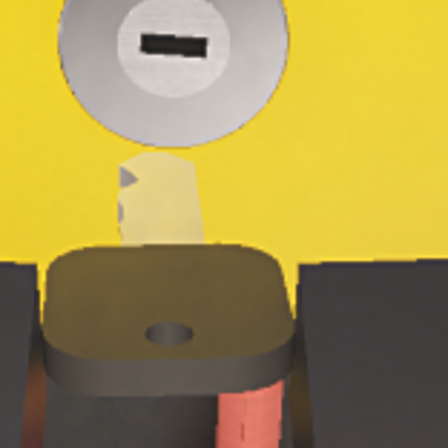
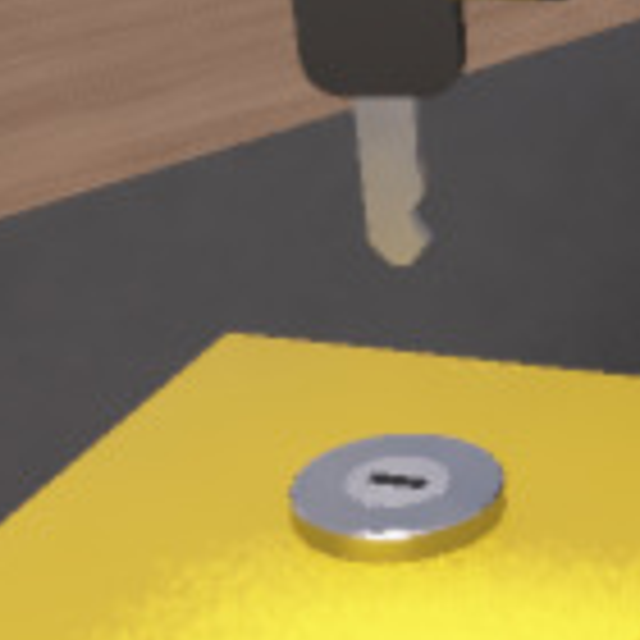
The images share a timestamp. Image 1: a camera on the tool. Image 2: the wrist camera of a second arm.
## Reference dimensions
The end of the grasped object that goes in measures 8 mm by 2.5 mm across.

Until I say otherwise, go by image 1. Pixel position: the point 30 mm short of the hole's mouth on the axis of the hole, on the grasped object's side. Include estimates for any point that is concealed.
(178, 147)
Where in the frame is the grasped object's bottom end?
(154, 163)
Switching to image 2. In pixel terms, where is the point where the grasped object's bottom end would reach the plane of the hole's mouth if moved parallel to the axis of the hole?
(417, 478)
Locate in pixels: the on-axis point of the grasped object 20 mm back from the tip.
(389, 114)
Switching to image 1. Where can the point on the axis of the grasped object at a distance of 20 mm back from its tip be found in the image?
(161, 247)
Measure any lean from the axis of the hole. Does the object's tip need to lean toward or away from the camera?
It needs to lean toward the camera.
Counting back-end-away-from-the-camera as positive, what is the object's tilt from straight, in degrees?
-1.9 degrees
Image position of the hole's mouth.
(173, 45)
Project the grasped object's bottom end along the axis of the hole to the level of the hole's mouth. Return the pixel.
(153, 53)
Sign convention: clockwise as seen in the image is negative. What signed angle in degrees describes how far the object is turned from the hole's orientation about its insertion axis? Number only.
5.1
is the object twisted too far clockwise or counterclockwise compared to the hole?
counterclockwise
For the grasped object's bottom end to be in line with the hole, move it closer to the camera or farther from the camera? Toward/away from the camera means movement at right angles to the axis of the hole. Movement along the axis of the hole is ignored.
closer
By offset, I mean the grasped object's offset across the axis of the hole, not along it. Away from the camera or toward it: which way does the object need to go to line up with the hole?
toward
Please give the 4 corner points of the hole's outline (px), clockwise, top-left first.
(141, 32), (208, 37), (206, 58), (139, 53)
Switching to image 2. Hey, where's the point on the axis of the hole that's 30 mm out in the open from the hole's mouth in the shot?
(383, 273)
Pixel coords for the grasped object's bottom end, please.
(403, 260)
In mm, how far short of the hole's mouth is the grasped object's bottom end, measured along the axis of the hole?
31.6 mm
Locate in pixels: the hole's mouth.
(397, 481)
